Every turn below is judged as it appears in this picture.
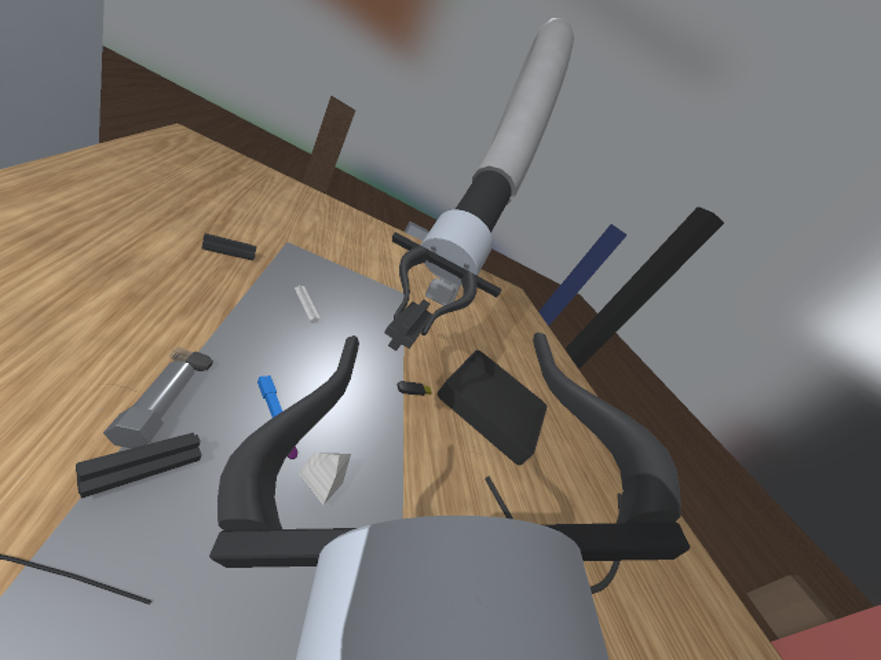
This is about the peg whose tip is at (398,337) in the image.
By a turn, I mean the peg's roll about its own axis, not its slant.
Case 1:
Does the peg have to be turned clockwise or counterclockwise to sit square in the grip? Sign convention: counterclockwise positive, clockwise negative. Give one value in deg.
5
